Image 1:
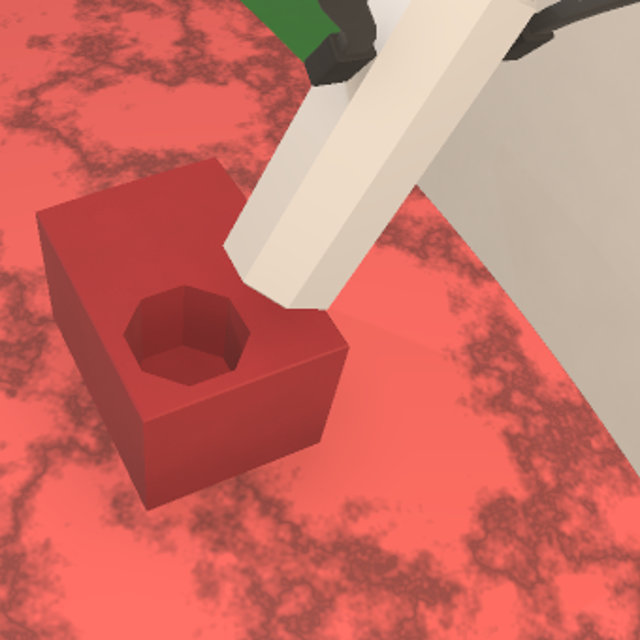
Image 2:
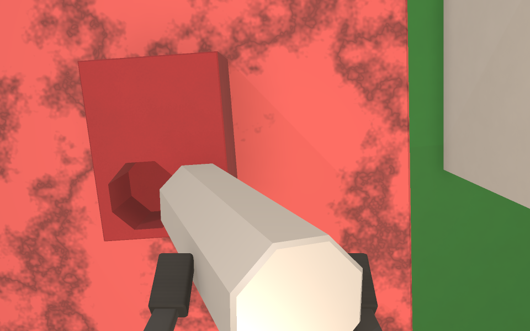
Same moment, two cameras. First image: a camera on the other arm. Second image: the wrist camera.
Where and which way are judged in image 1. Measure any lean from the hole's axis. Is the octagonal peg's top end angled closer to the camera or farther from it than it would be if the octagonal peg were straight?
It's angled farther from the camera.

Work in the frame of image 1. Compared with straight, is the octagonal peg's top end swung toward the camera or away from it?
The top end is swung away from the camera.

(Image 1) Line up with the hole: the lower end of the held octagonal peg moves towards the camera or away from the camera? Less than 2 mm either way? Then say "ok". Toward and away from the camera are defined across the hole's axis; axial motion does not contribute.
Towards

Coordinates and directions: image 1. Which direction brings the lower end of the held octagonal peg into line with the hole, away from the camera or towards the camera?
Towards

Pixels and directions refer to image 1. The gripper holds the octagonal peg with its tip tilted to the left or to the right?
The tip is tilted to the left.

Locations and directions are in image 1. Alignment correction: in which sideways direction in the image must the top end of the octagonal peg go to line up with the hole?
Left
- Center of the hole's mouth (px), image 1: [186, 333]
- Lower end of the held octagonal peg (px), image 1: [280, 267]
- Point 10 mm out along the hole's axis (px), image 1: [187, 313]
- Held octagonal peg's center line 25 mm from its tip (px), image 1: [318, 208]
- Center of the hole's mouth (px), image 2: [144, 195]
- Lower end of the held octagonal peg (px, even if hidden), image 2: [197, 200]
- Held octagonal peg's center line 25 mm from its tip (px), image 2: [210, 214]
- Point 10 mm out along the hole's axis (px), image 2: [138, 200]
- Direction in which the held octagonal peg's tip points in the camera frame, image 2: [-0.38, -0.17, 0.91]
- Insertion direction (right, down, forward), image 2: [0.00, -0.18, 0.98]
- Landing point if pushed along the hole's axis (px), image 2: [202, 191]
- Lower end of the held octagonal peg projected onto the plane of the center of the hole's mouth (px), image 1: [274, 302]
